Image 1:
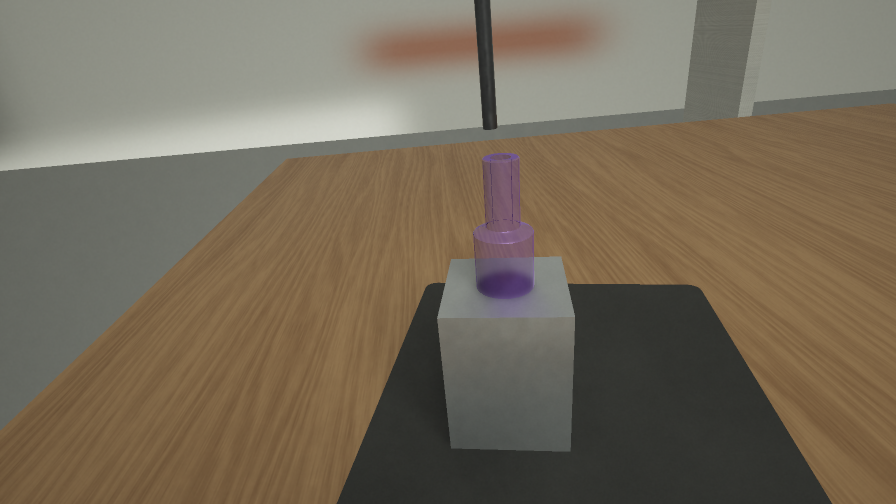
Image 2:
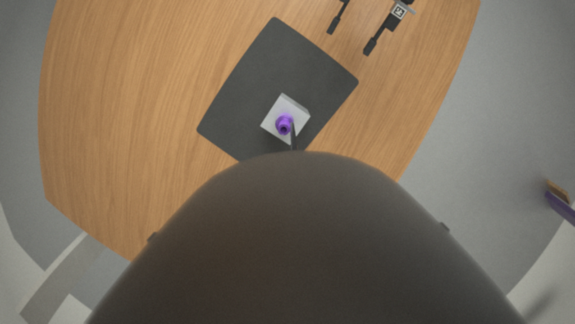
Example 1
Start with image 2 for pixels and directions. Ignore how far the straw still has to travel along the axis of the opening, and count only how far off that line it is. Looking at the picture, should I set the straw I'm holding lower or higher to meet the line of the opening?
lower

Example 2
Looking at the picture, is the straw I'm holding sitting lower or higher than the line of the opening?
higher

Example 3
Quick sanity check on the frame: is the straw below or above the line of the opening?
Above

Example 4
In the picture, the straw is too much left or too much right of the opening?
Too much right
